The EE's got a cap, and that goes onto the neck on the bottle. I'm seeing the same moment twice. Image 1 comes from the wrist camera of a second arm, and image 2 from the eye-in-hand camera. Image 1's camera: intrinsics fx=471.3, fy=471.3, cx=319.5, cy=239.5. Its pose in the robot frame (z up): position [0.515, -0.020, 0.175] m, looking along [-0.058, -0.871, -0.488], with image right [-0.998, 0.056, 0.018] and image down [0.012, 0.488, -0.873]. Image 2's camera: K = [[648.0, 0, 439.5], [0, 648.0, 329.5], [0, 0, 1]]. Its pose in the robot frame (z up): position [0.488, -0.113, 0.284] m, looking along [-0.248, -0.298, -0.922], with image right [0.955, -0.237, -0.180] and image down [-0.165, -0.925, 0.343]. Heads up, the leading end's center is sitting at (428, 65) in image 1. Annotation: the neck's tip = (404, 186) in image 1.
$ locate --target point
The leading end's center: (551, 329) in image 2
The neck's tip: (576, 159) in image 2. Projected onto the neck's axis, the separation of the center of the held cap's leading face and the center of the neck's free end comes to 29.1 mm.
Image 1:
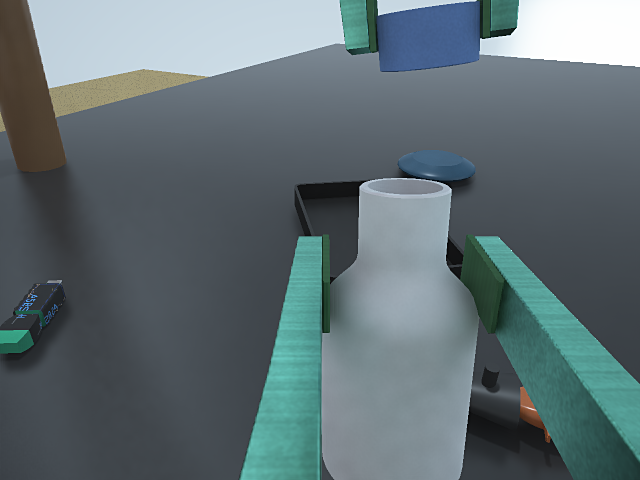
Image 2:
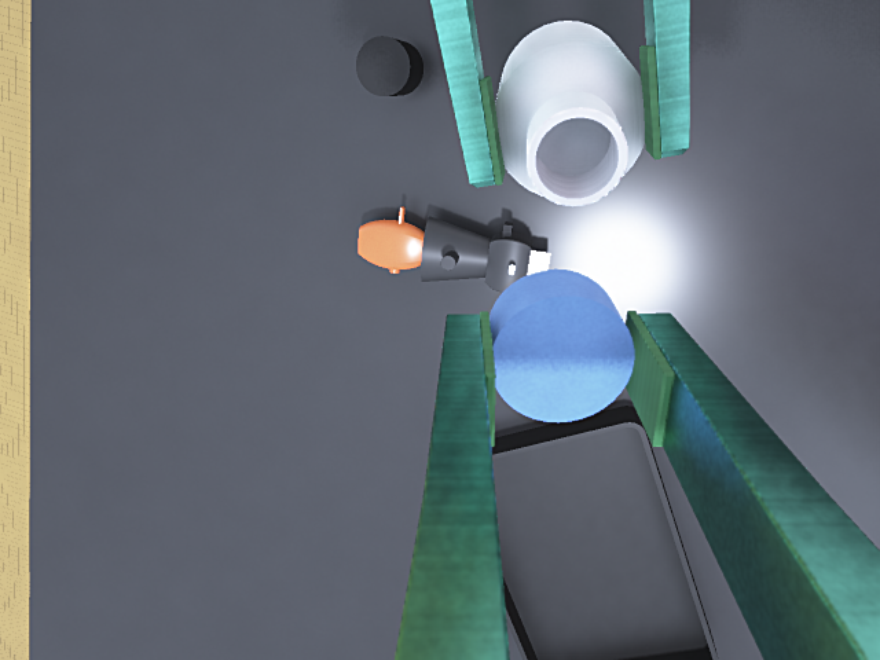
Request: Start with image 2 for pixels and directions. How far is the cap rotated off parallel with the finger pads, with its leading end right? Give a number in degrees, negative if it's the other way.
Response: 0
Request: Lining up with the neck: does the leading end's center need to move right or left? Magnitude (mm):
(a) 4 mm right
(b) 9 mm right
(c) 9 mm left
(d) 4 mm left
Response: b
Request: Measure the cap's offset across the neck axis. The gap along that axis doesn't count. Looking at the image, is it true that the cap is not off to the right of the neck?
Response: Yes
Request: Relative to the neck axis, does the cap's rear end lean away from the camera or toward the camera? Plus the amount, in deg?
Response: 4° toward
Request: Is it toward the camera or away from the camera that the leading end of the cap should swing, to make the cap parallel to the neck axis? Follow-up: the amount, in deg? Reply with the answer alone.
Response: 4° toward
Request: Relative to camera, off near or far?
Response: Far
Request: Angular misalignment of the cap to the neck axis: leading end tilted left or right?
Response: left
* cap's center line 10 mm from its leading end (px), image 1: (427, 27)
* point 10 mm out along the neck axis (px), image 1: (407, 145)
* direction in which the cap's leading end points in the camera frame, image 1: [0.12, 0.92, 0.38]
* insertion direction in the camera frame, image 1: [0.00, 0.95, 0.31]
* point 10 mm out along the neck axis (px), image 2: (579, 173)
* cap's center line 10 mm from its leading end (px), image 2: (558, 351)
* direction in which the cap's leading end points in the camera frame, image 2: [0.02, -0.43, 0.90]
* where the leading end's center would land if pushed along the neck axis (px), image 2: (548, 270)
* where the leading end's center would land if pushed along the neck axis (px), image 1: (421, 168)
